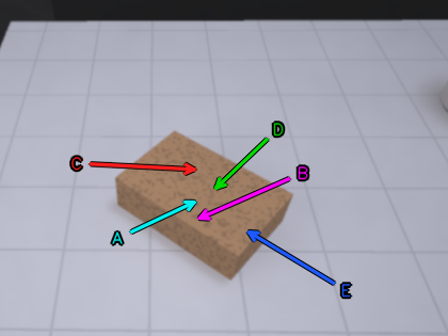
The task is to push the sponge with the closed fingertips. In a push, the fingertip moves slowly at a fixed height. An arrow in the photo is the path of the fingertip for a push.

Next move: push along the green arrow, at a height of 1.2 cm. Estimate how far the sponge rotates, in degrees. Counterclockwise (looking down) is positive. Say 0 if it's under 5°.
0
